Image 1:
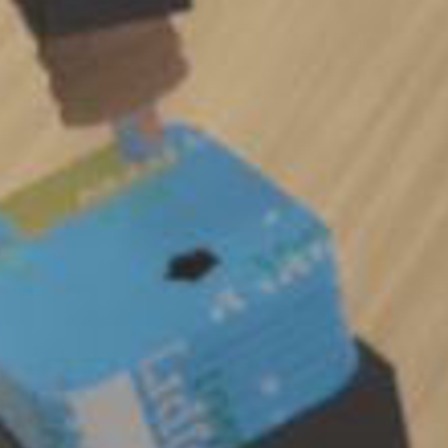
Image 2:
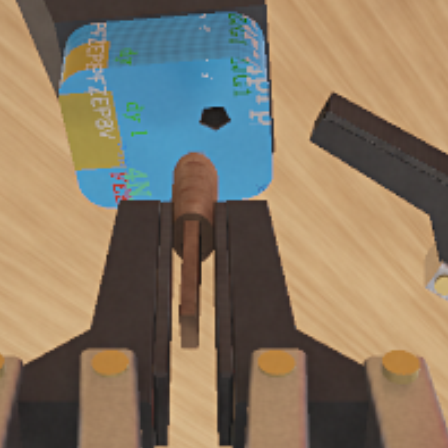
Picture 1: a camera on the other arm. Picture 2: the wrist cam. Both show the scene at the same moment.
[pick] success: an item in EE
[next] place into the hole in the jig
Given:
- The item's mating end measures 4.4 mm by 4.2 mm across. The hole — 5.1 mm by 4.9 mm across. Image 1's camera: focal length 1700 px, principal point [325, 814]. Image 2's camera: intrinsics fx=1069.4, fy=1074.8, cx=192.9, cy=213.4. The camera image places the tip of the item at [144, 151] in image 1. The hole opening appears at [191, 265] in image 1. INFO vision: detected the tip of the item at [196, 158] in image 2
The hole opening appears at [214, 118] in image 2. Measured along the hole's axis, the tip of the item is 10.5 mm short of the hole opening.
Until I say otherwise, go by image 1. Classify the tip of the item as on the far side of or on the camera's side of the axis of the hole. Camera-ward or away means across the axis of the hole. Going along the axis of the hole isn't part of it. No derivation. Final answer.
Far side

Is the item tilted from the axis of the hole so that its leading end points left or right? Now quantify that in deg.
1 deg right

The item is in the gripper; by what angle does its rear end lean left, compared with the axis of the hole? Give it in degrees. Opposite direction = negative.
1
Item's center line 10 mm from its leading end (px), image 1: [108, 44]
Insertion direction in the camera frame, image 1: [0.20, 0.61, 0.77]
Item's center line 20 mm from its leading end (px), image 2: [192, 245]
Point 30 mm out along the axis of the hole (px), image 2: [217, 241]
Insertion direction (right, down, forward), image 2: [0.00, -0.70, 0.71]
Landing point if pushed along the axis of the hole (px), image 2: [196, 119]
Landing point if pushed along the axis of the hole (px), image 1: [176, 251]

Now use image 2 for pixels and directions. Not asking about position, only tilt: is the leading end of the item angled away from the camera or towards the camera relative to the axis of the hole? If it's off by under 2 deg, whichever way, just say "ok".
ok
